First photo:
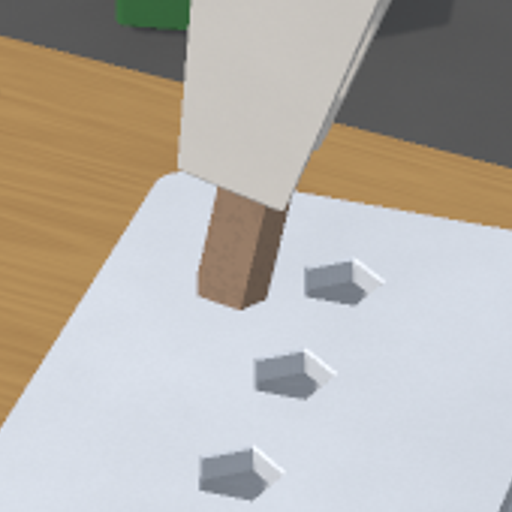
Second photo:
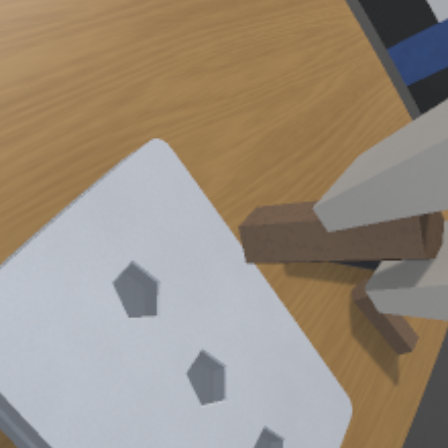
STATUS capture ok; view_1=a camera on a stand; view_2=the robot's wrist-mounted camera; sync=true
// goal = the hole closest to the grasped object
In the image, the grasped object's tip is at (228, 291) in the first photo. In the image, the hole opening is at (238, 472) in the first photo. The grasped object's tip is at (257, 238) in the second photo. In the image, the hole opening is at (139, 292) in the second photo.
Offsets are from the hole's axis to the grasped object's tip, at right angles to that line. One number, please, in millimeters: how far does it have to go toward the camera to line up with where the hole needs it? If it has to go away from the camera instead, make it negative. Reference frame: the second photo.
+1 mm

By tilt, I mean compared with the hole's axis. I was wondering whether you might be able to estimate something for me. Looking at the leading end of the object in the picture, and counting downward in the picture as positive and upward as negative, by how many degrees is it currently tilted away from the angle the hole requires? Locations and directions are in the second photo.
-16°

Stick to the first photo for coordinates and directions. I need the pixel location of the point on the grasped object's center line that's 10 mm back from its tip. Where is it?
(242, 231)

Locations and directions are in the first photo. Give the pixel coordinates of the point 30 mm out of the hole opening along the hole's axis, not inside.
(235, 313)

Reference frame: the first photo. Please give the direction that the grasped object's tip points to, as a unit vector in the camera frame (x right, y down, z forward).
[-0.23, 0.86, 0.46]

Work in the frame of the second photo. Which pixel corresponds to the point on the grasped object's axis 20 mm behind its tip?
(353, 232)

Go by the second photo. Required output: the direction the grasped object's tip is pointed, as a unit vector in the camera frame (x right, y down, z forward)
[-0.78, -0.02, 0.63]

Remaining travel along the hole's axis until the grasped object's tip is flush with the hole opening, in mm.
34 mm

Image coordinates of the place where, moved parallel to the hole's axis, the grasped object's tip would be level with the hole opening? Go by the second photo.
(142, 289)

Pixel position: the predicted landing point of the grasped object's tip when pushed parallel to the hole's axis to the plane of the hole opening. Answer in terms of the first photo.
(231, 470)

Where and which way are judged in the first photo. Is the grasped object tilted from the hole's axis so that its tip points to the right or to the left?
Left
